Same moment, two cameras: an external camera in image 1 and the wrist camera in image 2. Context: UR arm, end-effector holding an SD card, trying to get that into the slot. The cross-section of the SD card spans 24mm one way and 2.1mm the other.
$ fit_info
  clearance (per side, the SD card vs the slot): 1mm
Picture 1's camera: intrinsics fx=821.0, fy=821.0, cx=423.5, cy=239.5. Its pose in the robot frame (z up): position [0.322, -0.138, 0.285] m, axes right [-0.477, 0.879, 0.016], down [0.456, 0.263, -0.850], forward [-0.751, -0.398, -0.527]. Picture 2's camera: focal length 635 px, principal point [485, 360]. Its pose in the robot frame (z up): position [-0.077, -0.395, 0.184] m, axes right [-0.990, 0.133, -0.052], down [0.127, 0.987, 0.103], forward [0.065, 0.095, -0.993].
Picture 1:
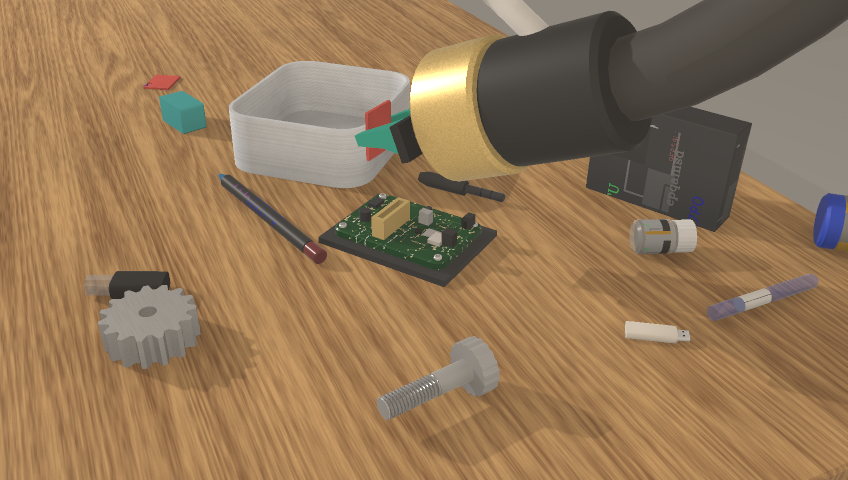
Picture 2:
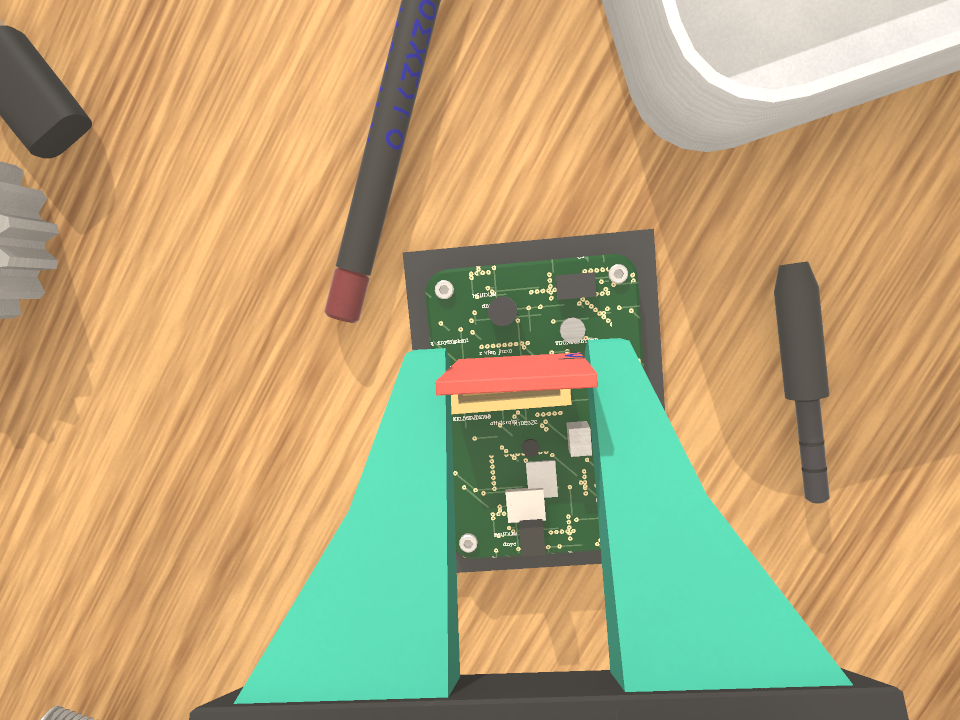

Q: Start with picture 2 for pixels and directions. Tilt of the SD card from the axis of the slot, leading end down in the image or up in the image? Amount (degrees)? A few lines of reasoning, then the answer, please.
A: Leading end at [519, 361]
30 mm back along its center line: [516, 382]
If it were straight, that would be at [519, 381]
The difference has a component of 1.3 px down in the image
At about 6.58 px/mm, that's 1.3 / 6.58 = 0.2 mm
Its rear end leans asin(0.2 / 30) = 0° that way
So: 0 degrees
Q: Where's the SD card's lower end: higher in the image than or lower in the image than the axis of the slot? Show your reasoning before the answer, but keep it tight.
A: Leading end at [519, 361], slot at [508, 391]
Gap along the axis ≈ 34.7 mm
Pushed straight in, it lands at [519, 346]
Its miss has a component of 45.0 px up in the image
Scale that way ≈ 3.93 px/mm
Offset = 45.0 / 3.93 = 11.5 mm
So: Higher
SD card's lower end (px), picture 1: [379, 153]
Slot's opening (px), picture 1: [391, 208]
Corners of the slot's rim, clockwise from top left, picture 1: [377, 216], [399, 199], [404, 201], [382, 218]
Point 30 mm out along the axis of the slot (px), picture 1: [390, 166]
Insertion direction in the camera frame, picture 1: [-0.02, 0.85, 0.53]
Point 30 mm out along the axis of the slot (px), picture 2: [506, 413]
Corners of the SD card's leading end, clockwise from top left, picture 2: [458, 359], [580, 352], [580, 363], [459, 369]
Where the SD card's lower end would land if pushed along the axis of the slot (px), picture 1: [379, 202]
